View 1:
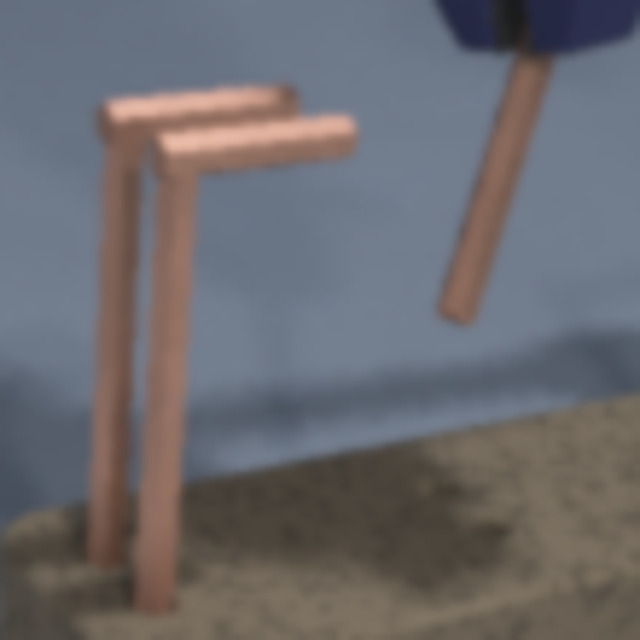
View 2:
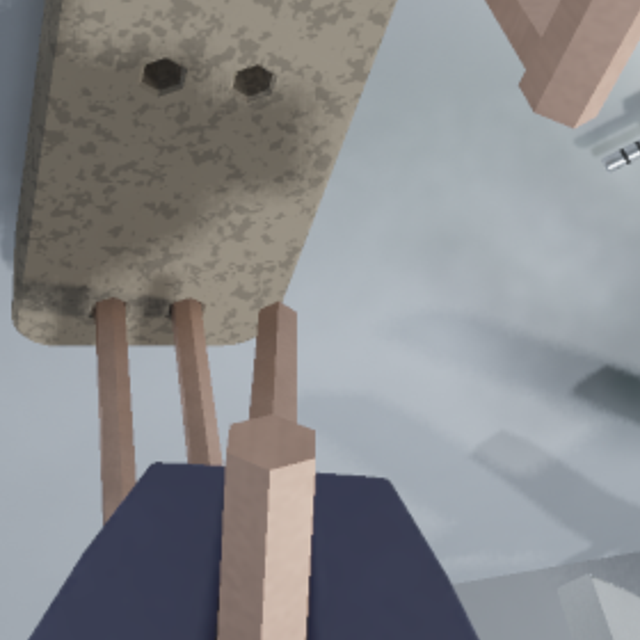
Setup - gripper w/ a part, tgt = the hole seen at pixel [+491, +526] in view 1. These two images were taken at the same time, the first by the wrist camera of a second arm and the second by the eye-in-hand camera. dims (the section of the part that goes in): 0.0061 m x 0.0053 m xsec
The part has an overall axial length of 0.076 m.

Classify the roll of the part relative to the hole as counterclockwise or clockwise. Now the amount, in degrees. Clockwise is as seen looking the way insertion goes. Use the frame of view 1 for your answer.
Counterclockwise, 9°
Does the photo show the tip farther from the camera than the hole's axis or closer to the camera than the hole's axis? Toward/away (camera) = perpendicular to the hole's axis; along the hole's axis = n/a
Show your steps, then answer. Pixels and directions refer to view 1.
View 1: tip at (453, 319), hole at (491, 526)
View 2: tip at (277, 320), hole at (253, 83)
Let g be the gap along the axis, d the offset away from view 1's camera, and s the offset to the right in view 1
s ≈ -9.1 mm
In view 1 it looks 28.9 mm out along the axis: 0.89 g + 0.45 d + 0.01 s = 28.9
In view 2 it looks 32.5 mm out along the axis: 0.67 g - 0.65 d - 0.36 s = 32.5
Solving: g = 36.4 mm, d = -7.5 mm
So: Closer
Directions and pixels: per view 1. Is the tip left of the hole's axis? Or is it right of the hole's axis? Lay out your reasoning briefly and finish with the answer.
Tip at (453, 319), hole at (491, 526)
Gap along the axis ≈ 36.2 mm
Pushed straight in, it lands at (428, 541)
Its miss has a component of 60.2 px left
Scale that way ≈ 6.6 px/mm
Offset = 60.2 / 6.6 = 9.1 mm
So: Left
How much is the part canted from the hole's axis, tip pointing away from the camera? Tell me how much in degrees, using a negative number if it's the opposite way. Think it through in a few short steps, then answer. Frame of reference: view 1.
If it were straight, the part would be seen about 68° from end-on
It's seen about 99° from end-on
Its rear end leans 99 - 68 = 31° farther from the camera, so its tip points closer to the camera
So: -31
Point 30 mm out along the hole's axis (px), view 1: (513, 347)
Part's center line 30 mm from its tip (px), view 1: (514, 124)
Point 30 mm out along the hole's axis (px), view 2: (288, 228)
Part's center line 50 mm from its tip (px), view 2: (264, 570)
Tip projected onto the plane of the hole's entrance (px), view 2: (239, 136)
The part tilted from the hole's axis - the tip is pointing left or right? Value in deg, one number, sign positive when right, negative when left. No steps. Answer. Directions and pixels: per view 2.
6
